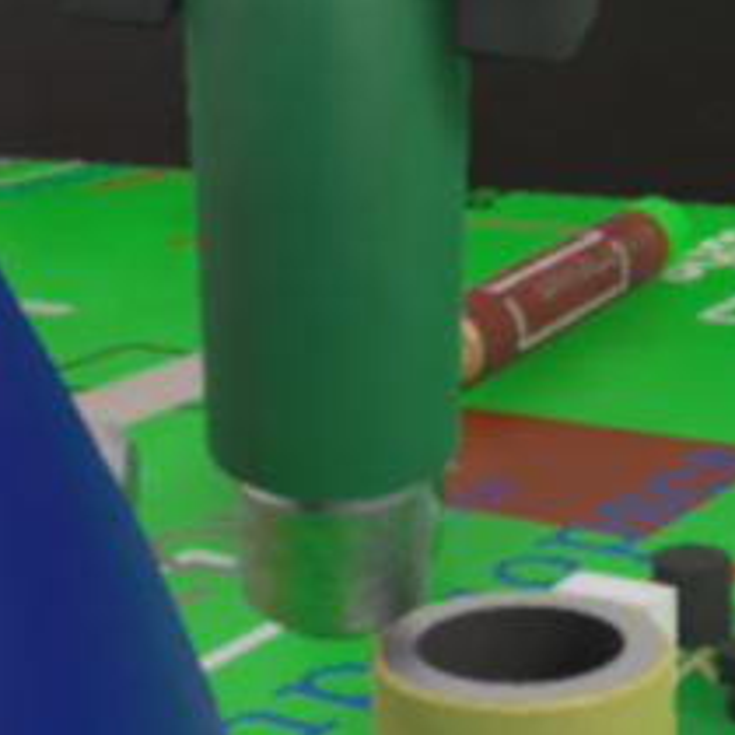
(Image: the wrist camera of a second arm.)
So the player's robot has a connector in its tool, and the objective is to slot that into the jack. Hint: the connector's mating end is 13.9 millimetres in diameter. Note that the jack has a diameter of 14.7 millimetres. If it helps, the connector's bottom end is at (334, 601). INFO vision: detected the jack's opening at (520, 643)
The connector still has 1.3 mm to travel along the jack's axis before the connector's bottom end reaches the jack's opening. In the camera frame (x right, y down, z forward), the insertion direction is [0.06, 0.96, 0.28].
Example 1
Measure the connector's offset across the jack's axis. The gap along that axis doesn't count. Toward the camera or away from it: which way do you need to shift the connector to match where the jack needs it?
Toward

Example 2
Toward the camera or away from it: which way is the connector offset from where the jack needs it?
Away

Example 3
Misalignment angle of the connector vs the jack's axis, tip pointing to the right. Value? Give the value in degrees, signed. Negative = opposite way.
-2.9

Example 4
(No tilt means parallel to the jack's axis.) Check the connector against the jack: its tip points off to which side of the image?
Left

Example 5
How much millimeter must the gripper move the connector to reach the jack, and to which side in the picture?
13 mm to the right

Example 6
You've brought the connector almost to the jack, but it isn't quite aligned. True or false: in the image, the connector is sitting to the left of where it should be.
True

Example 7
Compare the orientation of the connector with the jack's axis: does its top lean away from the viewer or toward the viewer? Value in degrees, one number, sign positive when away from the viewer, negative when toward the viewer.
-14.0

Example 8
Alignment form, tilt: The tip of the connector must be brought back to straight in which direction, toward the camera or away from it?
The tip must be brought back 14.0° toward the camera.

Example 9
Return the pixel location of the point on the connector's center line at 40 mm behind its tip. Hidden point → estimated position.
(328, 77)

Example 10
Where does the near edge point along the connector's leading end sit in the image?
(332, 641)

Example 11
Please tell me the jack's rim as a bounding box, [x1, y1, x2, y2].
[415, 605, 625, 685]

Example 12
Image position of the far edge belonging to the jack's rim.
(513, 605)

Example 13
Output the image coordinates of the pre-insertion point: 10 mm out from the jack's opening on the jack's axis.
(515, 507)

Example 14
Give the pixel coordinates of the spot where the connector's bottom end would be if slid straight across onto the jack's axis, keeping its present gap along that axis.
(519, 626)

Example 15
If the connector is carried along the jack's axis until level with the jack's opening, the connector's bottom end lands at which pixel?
(335, 618)

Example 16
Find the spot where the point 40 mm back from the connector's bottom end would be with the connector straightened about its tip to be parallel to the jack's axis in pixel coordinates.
(301, 44)

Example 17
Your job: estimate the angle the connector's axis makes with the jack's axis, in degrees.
14.3 degrees
